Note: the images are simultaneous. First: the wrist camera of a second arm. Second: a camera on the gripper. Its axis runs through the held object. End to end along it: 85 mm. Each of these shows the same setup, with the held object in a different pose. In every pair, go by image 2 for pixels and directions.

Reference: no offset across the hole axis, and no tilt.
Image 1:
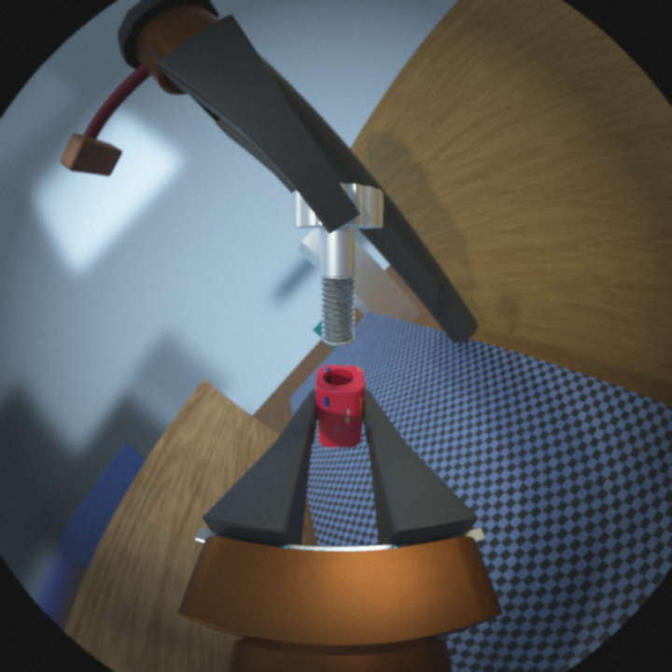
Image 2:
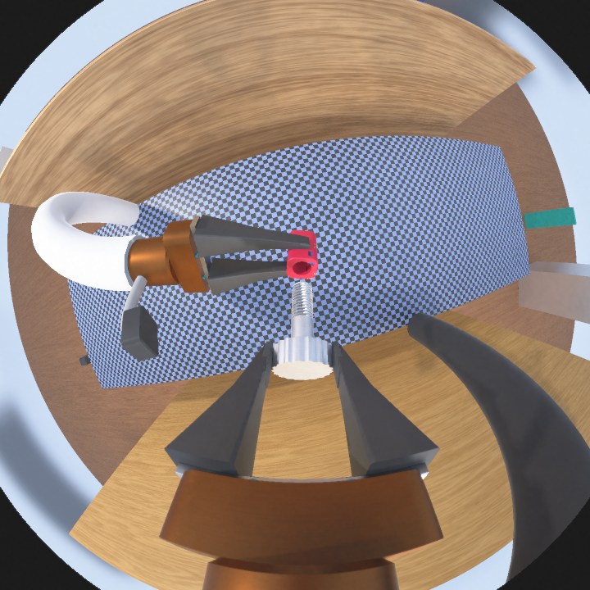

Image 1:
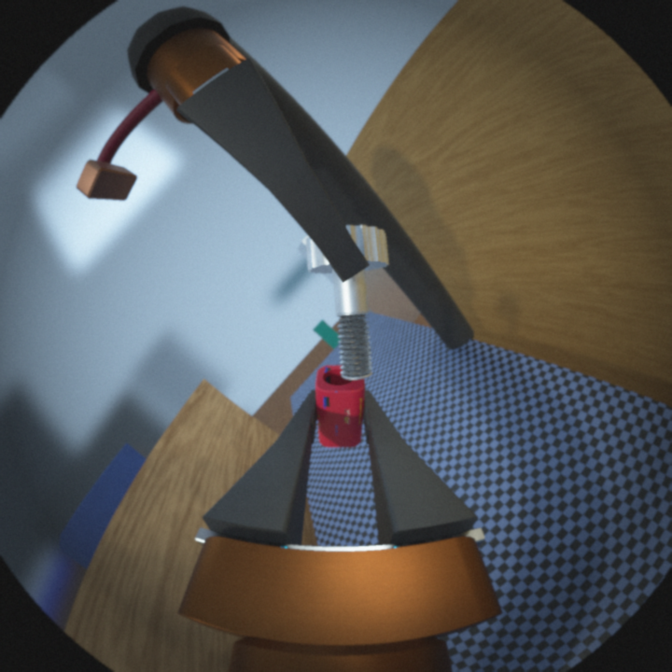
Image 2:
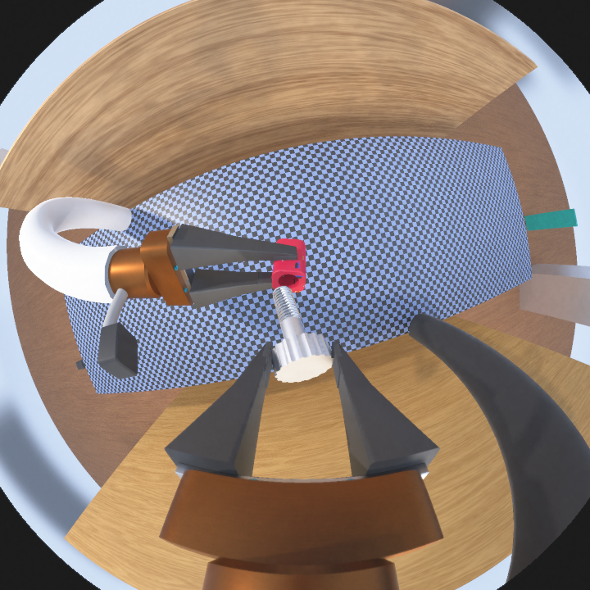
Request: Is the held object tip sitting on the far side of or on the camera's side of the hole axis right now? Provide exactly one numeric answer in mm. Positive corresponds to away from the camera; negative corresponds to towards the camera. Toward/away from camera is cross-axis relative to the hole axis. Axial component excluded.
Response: 12
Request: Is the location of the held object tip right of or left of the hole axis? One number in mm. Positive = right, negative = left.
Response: -6

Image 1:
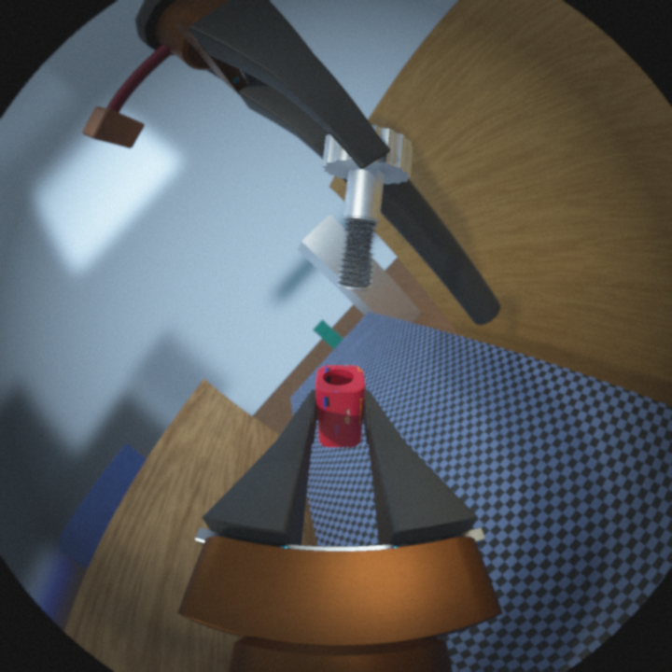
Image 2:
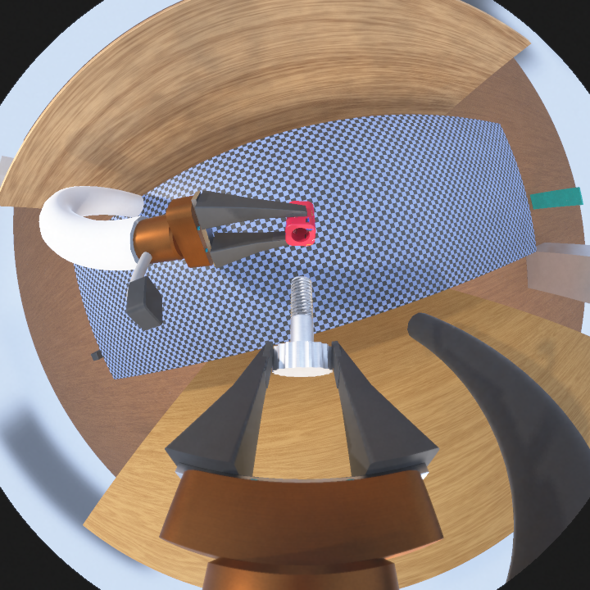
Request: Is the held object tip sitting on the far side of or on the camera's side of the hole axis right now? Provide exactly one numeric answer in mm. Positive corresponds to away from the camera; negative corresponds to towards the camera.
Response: 9
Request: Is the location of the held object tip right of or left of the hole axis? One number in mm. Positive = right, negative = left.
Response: 1

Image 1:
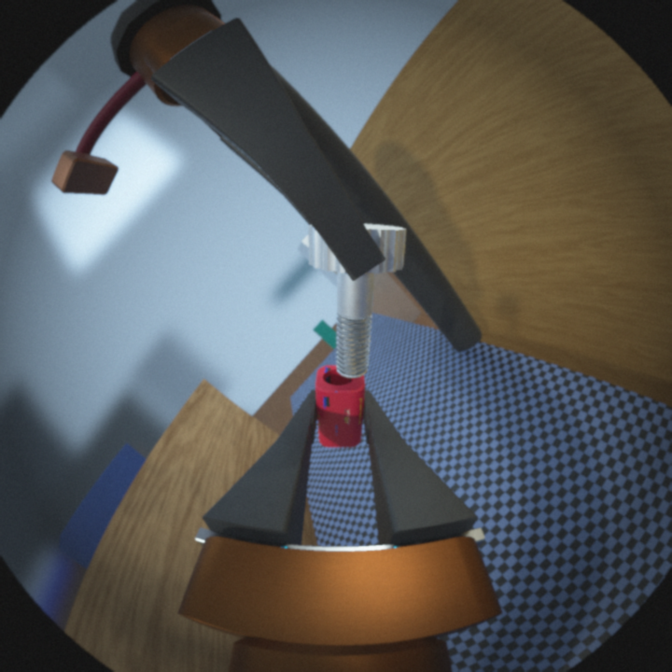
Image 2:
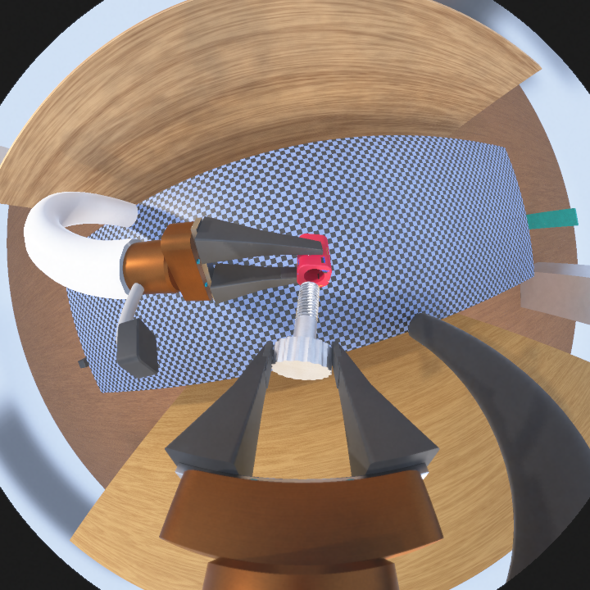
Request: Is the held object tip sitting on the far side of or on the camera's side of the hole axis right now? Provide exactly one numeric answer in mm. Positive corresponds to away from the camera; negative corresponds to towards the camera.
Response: 8
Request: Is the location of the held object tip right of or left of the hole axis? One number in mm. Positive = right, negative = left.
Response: -5

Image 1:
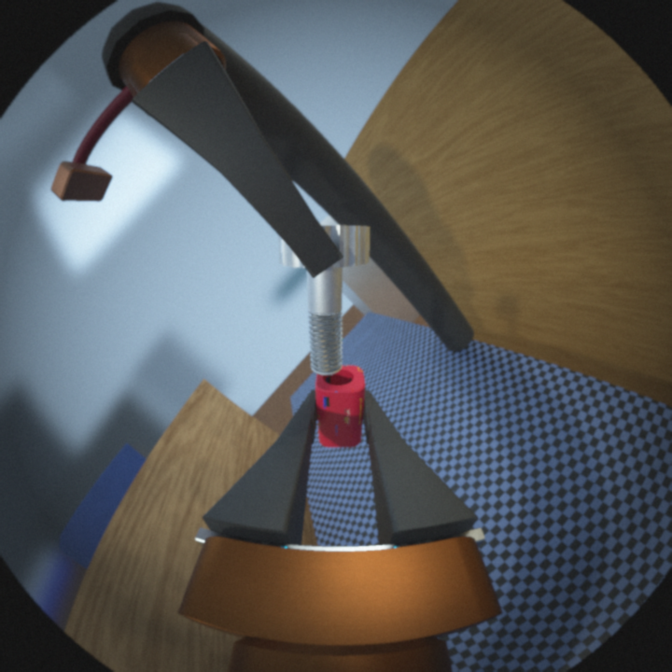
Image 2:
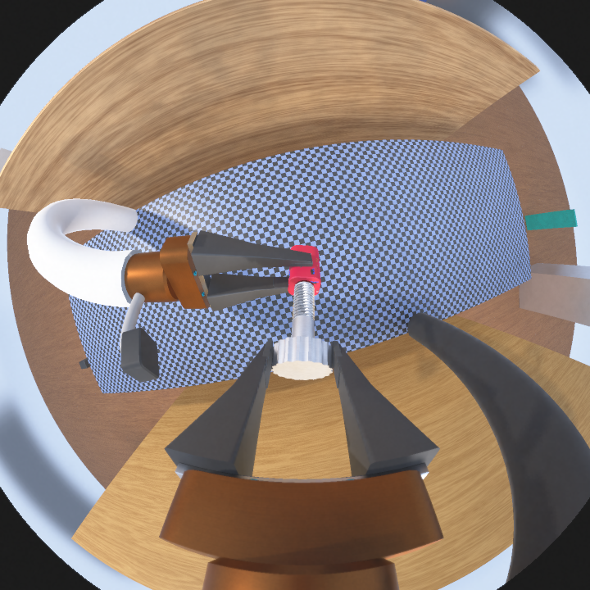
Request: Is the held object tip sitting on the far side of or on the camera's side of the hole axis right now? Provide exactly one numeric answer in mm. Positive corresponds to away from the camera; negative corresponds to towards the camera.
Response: -7
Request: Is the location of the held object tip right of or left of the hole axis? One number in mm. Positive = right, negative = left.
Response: 0
